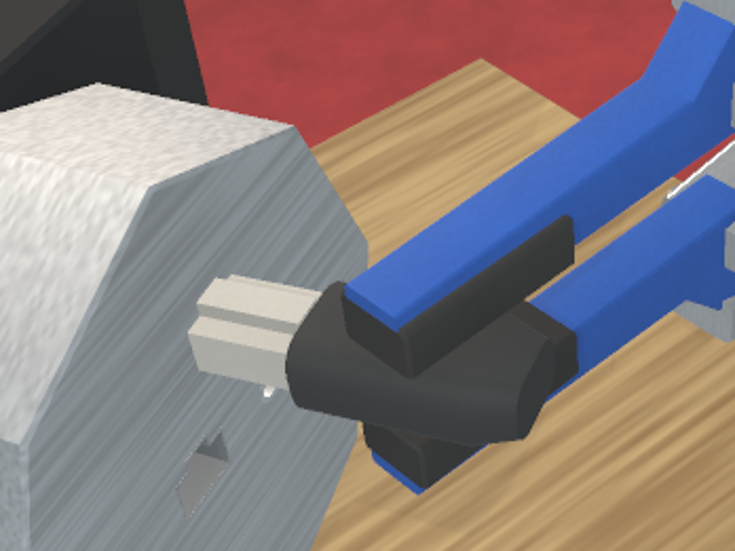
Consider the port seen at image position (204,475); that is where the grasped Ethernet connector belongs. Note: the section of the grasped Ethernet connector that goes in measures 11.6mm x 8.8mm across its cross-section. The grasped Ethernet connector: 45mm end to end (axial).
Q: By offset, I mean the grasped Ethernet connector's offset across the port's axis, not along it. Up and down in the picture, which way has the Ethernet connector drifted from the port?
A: Up

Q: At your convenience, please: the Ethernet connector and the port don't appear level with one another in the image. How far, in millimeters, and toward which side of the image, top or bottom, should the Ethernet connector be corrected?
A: Toward the bottom, 20.6 mm

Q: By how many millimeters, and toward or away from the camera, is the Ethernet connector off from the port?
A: 29.1 mm toward the camera.

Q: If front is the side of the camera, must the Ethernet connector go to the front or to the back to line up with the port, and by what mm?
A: To the back, 29.1 mm.

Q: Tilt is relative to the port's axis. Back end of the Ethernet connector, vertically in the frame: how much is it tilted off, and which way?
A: 3°, up

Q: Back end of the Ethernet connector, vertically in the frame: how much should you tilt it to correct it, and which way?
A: 3°, down
